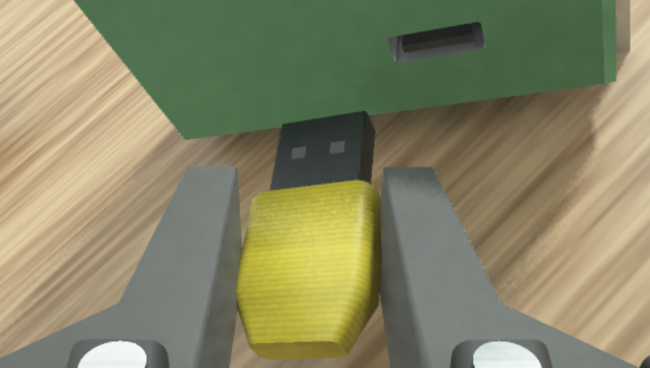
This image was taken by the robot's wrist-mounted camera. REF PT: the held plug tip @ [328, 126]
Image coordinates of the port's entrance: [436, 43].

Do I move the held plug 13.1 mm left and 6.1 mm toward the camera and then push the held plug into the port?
No. That move goes the wrong way. Shift the held plug 13.1 mm right and 6.1 mm toward the camera. Then push it straight in.
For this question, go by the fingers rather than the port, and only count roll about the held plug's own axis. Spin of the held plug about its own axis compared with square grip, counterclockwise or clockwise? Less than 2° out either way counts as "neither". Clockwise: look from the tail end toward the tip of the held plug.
counterclockwise
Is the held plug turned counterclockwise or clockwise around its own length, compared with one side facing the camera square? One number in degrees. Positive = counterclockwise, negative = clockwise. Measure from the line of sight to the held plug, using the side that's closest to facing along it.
25
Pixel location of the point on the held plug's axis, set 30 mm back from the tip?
[299, 336]
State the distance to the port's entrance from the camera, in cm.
9.5 cm
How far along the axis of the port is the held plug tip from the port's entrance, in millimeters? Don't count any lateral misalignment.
11.0 mm
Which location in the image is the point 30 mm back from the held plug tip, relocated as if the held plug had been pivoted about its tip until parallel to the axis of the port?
[296, 338]
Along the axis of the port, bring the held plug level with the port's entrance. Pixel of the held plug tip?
[337, 66]
